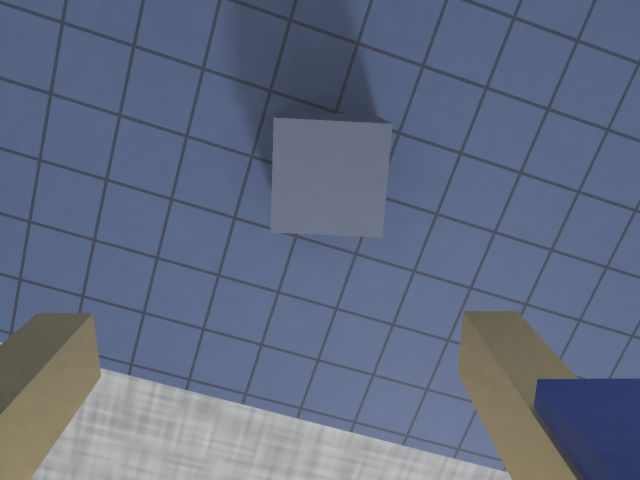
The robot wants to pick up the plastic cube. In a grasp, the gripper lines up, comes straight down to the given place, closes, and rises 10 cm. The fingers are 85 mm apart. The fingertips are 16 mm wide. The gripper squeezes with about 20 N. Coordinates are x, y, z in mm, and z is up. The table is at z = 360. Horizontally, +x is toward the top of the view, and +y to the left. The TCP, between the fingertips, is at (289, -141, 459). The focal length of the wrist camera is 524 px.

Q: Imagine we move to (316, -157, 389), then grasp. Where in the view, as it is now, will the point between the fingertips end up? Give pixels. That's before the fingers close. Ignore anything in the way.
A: (334, 175)

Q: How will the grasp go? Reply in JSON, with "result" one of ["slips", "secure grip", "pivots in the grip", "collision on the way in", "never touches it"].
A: {"result": "secure grip"}

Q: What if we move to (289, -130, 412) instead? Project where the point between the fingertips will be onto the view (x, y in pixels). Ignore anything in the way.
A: (252, 272)

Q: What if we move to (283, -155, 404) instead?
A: (330, 281)
